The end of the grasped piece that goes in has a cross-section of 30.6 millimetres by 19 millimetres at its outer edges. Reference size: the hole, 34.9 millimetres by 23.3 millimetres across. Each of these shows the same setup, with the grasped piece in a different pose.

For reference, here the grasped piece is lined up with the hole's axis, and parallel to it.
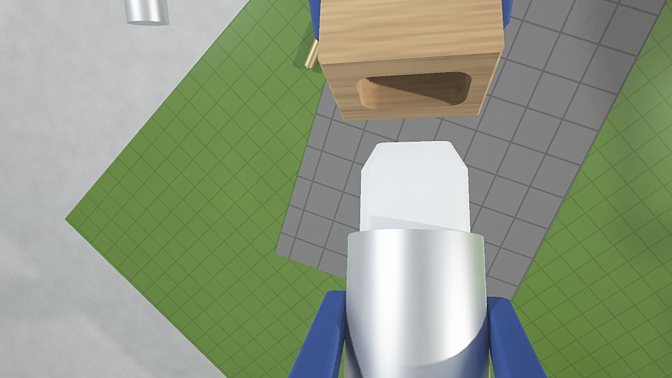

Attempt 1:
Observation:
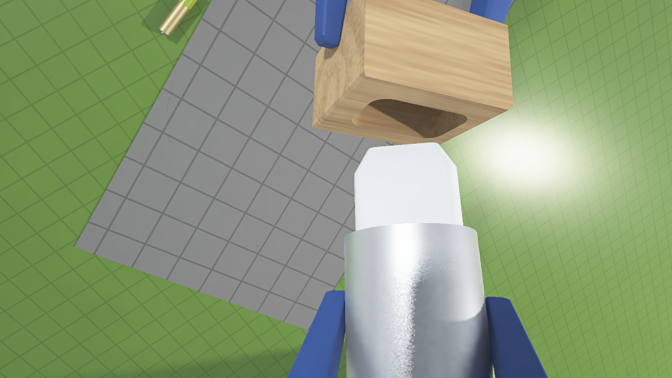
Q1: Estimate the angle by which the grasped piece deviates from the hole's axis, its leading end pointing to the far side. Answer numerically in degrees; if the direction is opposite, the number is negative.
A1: 5
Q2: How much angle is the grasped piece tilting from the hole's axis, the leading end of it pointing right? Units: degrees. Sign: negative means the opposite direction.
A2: -3
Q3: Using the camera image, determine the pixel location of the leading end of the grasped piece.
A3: (403,153)
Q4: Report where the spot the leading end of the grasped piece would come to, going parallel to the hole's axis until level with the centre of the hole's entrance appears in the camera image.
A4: (403,119)
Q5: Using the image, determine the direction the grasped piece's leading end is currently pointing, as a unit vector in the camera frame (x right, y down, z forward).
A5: [-0.01, -0.95, 0.32]

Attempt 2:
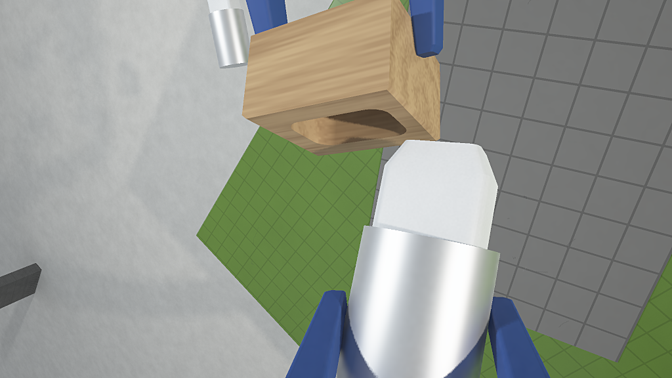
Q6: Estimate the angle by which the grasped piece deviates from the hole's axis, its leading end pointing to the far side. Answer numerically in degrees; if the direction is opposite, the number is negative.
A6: -5
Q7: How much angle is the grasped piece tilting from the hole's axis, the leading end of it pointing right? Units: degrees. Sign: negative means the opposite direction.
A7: 10
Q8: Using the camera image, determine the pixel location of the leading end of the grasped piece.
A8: (445,148)
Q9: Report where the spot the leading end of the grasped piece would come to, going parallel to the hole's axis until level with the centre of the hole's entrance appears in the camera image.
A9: (445,122)
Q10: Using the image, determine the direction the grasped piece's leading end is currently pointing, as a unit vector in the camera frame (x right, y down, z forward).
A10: [0.21, -0.97, 0.11]

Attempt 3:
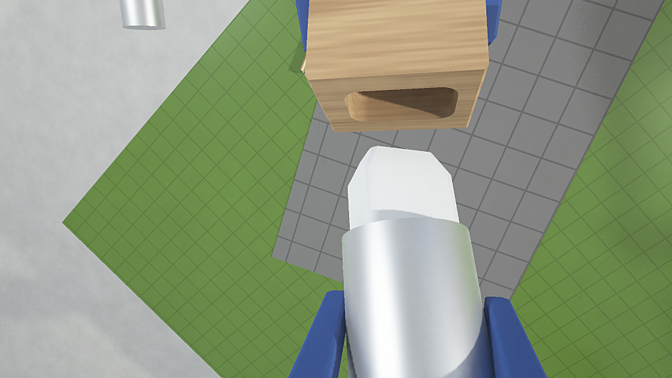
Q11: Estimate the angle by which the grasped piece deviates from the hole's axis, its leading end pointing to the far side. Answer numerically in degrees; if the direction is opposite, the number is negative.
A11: 11
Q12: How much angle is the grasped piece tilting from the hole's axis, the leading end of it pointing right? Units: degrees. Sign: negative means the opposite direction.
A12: -6
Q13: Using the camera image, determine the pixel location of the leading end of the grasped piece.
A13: (395,159)
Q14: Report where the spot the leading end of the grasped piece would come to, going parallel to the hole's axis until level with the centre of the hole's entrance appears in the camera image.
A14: (395,115)
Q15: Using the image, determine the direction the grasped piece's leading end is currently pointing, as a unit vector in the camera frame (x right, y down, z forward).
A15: [-0.04, -0.91, 0.42]

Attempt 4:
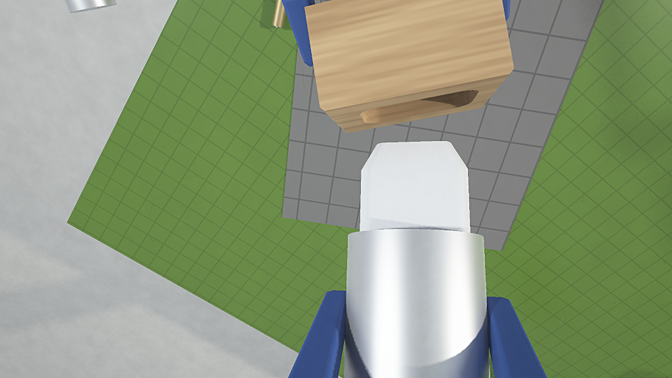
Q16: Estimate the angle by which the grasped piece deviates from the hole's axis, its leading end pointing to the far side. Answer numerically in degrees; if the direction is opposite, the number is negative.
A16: 13
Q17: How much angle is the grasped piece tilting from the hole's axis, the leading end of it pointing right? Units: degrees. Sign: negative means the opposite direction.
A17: 8
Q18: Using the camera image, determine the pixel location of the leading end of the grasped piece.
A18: (413,149)
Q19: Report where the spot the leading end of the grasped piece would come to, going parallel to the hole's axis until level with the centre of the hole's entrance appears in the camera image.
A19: (406,110)
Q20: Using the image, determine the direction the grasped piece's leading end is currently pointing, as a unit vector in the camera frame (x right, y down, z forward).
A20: [0.04, -0.97, 0.23]

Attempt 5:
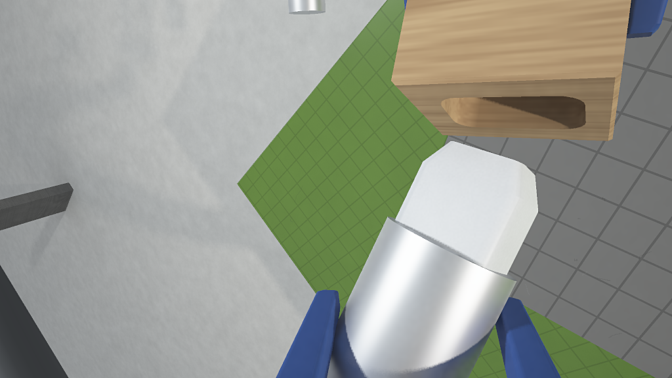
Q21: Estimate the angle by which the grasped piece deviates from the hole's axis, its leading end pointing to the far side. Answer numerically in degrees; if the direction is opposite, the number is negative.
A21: -4
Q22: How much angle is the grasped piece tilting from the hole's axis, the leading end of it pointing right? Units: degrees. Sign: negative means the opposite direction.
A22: 16
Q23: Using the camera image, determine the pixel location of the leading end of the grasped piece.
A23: (491,158)
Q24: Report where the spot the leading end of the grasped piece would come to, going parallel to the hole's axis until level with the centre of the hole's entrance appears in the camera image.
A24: (498,116)
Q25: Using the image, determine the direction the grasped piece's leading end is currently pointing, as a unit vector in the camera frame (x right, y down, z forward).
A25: [0.42, -0.90, -0.05]

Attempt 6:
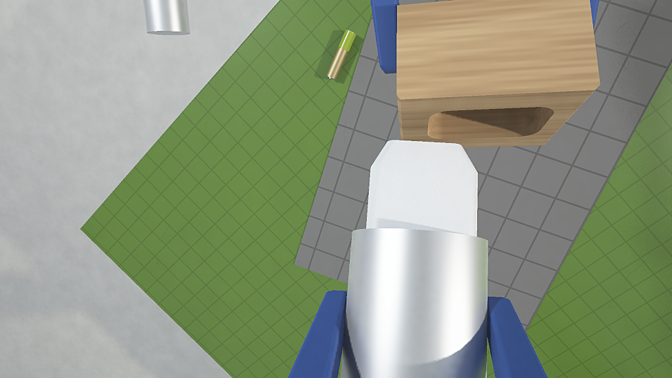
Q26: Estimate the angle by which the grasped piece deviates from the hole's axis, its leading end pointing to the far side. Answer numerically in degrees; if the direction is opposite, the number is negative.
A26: 0
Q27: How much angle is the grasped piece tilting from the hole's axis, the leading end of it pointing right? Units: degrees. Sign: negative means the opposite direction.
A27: 3
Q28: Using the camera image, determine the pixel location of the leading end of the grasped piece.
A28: (422,149)
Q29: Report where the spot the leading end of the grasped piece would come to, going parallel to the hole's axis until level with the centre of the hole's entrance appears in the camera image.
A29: (421,124)
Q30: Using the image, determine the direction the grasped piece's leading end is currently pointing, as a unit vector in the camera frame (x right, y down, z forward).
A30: [0.09, -0.97, 0.21]

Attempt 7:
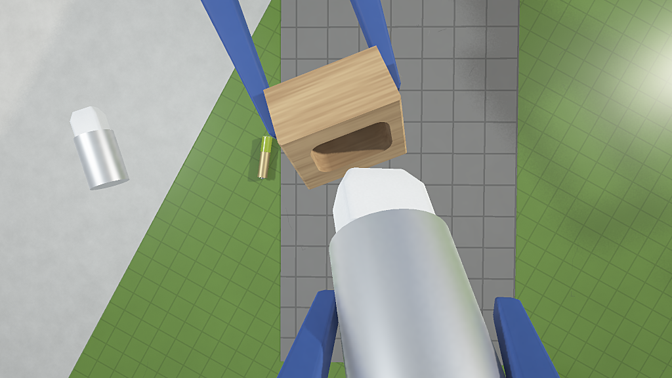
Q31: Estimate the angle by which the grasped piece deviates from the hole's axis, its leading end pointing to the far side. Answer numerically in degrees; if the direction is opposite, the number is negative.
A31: 15
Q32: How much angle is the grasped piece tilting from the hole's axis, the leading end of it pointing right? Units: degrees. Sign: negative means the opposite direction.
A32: 6
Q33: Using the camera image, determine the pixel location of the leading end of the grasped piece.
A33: (373,181)
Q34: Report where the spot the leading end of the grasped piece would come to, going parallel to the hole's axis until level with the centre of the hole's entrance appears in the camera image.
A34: (352,127)
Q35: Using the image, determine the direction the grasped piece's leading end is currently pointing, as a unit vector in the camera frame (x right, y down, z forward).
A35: [-0.12, -0.74, 0.67]
